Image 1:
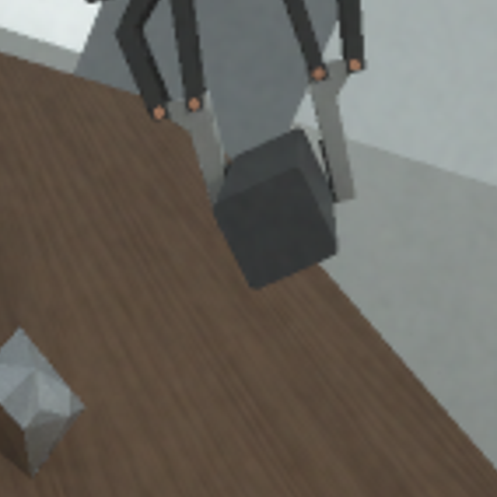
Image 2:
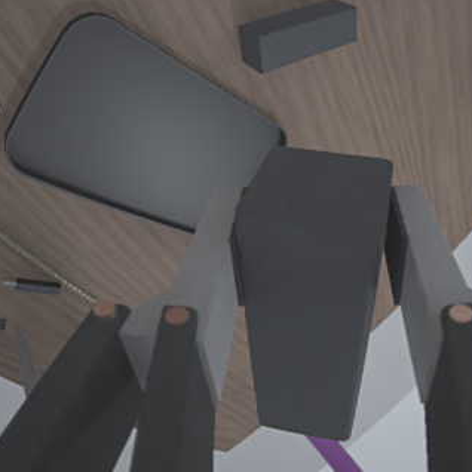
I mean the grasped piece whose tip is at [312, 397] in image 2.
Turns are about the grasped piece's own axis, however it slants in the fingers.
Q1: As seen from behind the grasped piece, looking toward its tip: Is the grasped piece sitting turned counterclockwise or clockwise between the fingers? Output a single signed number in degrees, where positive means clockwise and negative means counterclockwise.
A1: 12

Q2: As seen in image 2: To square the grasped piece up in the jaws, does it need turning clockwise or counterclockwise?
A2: counterclockwise

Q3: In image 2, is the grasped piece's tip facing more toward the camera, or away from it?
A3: away

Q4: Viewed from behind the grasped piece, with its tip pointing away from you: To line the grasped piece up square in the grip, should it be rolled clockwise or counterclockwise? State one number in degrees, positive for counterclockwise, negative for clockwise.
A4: 12
